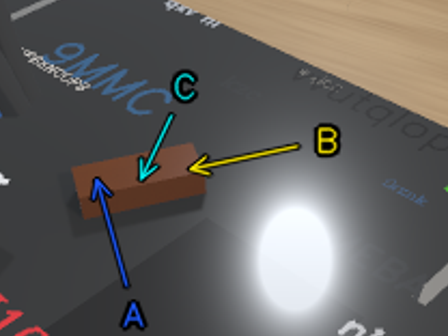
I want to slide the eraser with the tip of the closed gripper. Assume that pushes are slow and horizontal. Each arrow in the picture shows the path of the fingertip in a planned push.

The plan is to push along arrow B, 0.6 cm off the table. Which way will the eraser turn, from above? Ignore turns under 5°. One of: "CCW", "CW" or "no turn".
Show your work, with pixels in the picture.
The push goes from (297, 146) to (190, 169).
In the picture, it goes mostly left.
The center of mass is at (139, 180).
The push's line passes through the center of mass.
Pushing left, through the center of mass, slides it with almost no turn.
Answer: no turn
